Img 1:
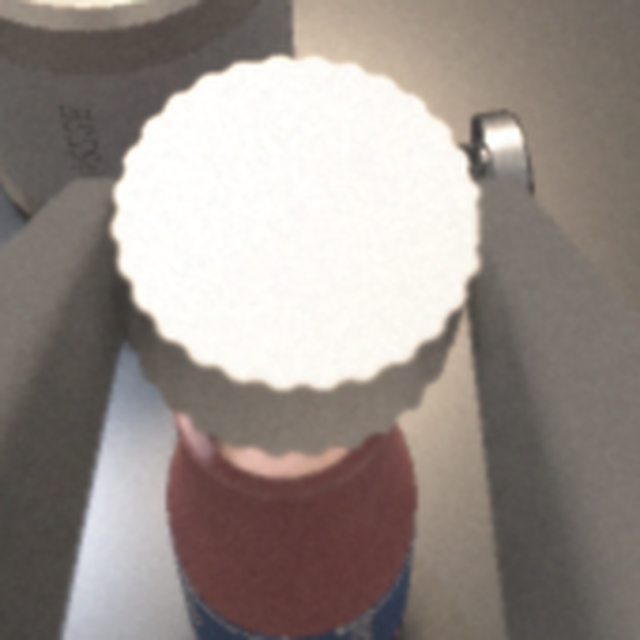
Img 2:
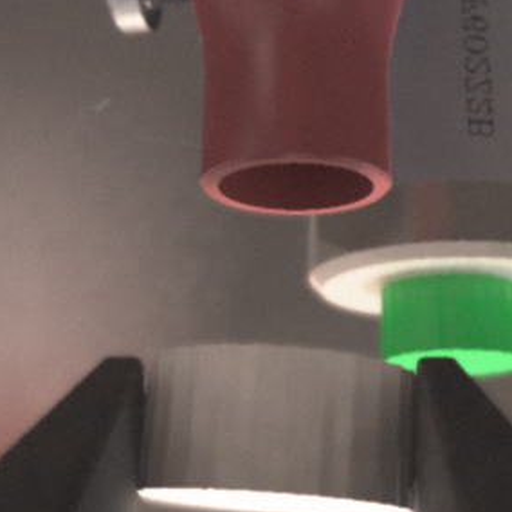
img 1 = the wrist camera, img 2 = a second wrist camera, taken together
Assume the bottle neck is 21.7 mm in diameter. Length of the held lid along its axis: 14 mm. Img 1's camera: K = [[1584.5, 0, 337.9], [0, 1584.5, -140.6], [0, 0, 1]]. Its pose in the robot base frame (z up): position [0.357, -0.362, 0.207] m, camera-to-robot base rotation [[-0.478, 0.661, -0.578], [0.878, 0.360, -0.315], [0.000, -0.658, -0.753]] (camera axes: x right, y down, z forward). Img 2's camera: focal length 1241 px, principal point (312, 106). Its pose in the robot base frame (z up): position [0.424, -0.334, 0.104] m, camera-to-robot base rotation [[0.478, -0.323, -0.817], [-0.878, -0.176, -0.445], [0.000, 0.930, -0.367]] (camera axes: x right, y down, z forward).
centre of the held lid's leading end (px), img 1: (291, 289)
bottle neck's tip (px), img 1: (284, 382)
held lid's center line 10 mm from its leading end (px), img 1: (297, 232)
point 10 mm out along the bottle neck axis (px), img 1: (282, 336)
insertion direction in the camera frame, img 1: [0.00, 0.66, 0.75]
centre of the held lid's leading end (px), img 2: (284, 370)
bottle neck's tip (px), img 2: (296, 188)
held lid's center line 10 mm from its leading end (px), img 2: (277, 467)
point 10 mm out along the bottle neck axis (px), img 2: (295, 274)
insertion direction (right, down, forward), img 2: [0.00, -0.93, 0.37]
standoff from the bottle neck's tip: 21 mm
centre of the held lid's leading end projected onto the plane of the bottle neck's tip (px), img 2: (286, 186)
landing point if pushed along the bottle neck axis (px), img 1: (296, 387)
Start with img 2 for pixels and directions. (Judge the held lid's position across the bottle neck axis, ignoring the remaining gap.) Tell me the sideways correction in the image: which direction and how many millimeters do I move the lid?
Right, 1 mm
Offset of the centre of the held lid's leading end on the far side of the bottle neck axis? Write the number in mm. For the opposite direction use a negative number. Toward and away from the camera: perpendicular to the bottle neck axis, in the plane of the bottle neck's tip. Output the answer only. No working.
-1
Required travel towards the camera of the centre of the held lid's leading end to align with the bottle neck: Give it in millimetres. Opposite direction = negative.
-1
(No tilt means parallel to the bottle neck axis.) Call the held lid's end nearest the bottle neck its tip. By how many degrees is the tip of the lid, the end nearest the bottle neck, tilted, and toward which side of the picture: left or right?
4° to the right
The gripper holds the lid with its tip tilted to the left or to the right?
The tip is tilted to the right.
